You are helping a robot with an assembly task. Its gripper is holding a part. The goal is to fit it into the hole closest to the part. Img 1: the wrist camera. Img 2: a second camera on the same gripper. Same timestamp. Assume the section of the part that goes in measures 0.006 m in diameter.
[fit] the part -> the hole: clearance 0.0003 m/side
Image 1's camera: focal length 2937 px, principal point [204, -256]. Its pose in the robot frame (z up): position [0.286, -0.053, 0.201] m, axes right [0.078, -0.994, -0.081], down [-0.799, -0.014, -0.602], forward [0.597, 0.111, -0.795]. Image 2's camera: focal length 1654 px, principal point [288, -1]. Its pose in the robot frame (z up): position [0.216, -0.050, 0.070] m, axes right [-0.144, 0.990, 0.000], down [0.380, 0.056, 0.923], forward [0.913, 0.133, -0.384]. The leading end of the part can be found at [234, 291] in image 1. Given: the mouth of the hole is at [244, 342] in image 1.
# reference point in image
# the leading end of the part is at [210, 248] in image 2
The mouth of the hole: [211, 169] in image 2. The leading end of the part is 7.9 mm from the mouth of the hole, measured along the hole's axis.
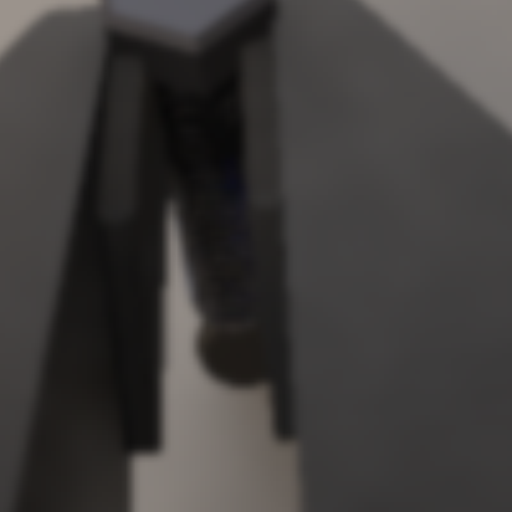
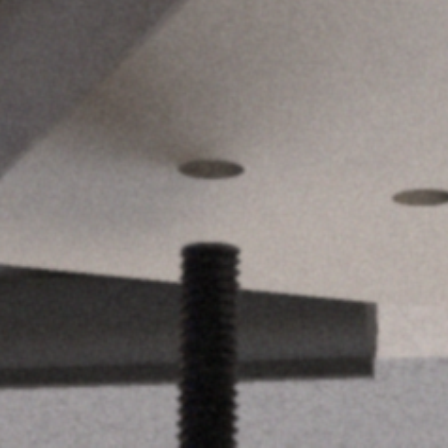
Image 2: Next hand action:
It's lined up and straight, so guide it straight in.
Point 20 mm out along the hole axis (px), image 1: [221, 197]
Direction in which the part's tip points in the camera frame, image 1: [0.08, 0.60, 0.79]
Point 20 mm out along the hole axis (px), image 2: [207, 378]
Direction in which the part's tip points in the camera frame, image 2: [0.00, -0.92, 0.38]
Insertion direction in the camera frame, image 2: [0.00, -0.92, 0.38]
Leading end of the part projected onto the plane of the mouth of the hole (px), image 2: [212, 169]
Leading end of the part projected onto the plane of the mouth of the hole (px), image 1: [243, 345]
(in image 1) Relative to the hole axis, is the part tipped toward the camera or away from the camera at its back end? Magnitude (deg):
0°
